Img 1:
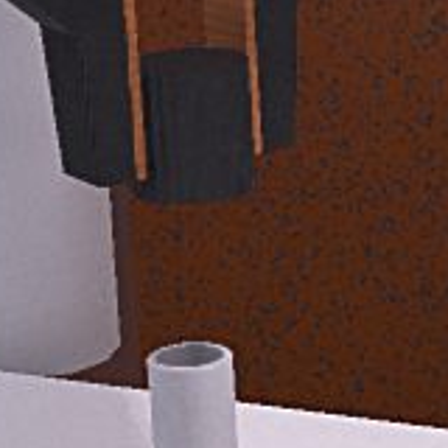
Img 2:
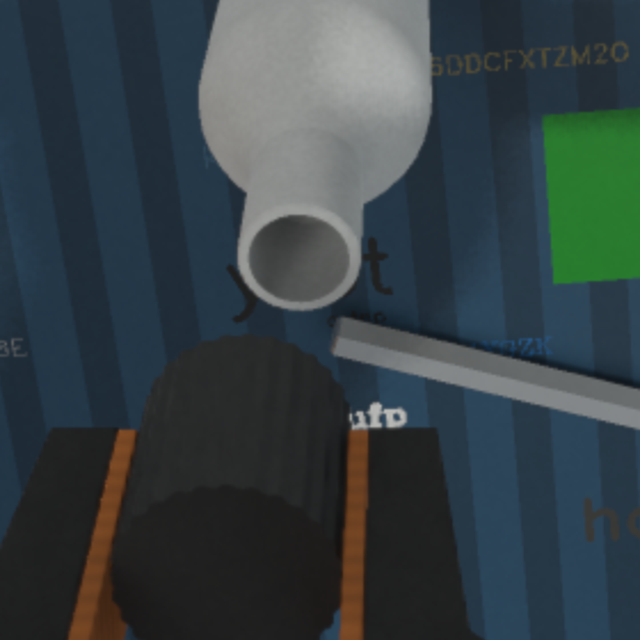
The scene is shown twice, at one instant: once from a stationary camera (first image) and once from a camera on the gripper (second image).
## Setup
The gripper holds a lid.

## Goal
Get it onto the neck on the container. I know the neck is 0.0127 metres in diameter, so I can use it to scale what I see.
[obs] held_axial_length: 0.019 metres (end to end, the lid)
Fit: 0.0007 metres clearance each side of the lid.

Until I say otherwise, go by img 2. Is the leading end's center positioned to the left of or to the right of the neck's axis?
left
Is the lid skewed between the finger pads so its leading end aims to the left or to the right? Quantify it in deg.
0°
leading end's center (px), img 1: [194, 188]
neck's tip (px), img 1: [189, 355]
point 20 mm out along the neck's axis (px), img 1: [180, 227]
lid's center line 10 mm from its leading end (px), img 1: [190, 122]
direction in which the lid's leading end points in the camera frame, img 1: [0.05, 0.97, 0.25]
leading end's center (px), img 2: [247, 421]
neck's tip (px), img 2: [298, 258]
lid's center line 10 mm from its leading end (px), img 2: [237, 499]
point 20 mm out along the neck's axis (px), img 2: [286, 380]
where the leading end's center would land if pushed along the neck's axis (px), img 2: [269, 262]
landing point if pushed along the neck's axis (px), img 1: [205, 350]
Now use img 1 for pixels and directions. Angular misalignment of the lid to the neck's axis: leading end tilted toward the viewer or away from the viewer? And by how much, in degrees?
0°
